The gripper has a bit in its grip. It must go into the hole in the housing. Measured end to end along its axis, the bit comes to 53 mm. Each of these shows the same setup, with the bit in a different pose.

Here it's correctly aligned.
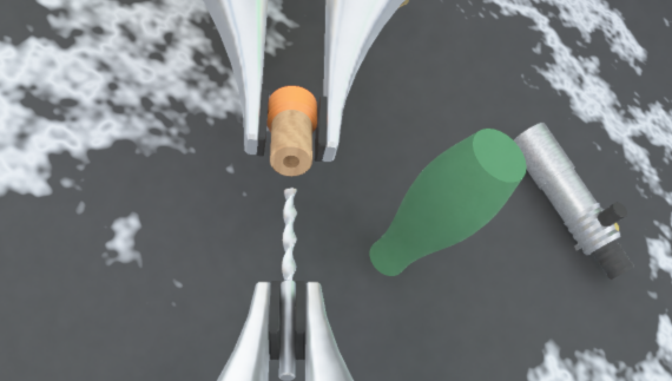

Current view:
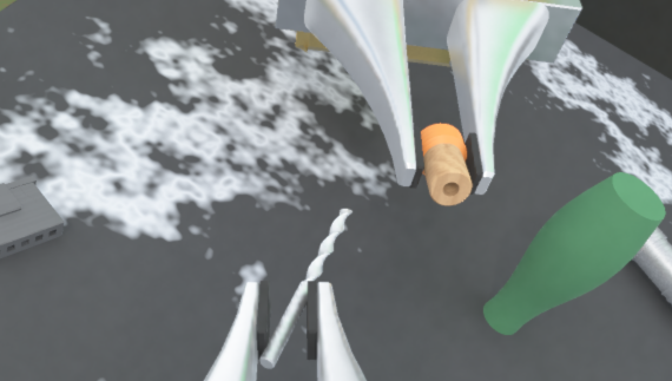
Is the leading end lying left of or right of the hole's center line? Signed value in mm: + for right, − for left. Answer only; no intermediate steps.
-27.0

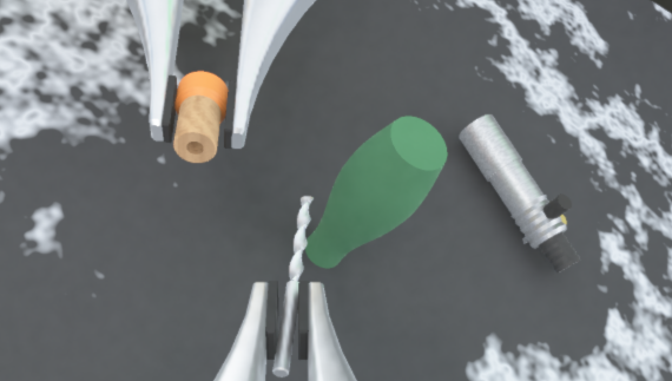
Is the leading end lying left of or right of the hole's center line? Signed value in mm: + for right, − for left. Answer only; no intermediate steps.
29.2
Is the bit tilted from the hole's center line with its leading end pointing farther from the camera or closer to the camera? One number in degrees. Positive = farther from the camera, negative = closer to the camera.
4

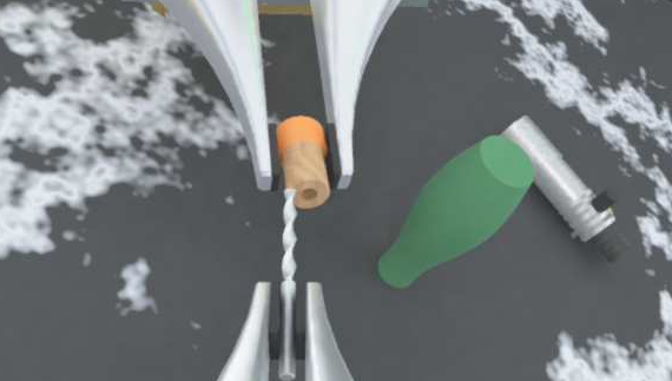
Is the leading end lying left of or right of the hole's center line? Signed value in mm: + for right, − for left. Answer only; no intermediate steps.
-4.4

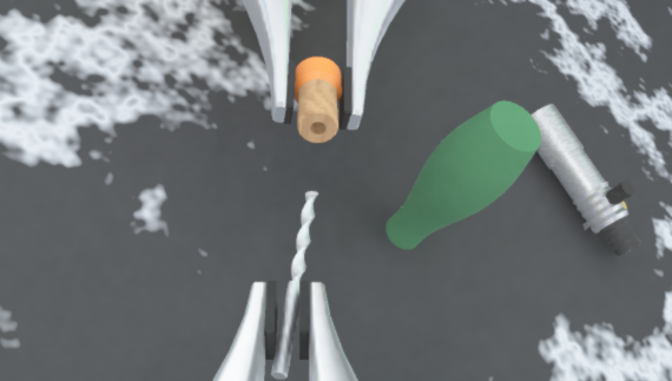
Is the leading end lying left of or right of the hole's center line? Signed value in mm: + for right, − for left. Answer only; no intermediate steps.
-1.8
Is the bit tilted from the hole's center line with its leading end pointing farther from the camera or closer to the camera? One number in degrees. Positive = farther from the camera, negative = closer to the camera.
1

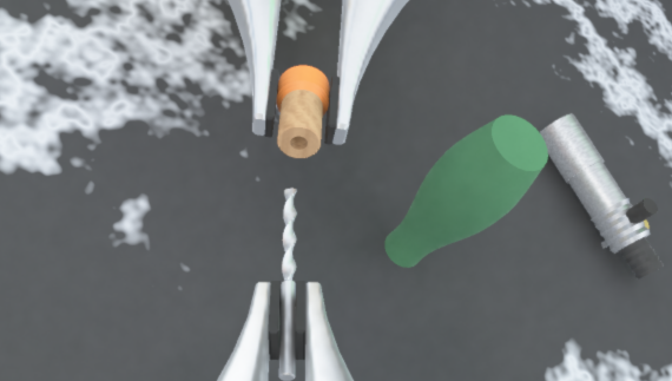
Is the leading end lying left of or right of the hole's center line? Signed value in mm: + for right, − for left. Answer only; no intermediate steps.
-1.1
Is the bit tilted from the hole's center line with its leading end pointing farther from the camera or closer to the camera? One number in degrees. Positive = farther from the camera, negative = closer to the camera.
1

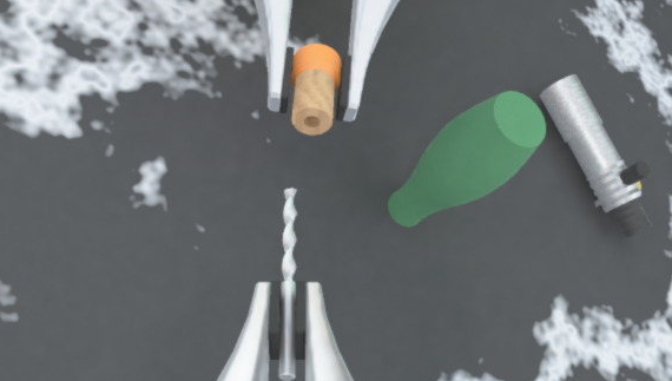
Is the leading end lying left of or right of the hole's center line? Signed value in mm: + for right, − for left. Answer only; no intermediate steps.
-4.0
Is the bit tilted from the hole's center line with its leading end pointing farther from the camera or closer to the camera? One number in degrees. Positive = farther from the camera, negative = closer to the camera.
7

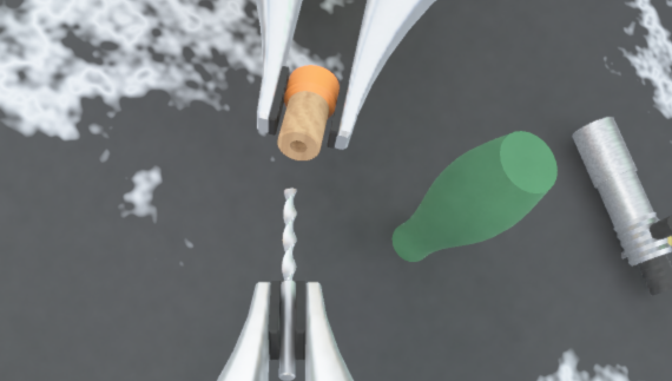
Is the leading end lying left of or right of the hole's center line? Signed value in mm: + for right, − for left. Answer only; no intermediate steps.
0.8
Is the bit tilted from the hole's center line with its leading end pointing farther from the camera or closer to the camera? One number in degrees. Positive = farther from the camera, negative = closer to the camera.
8
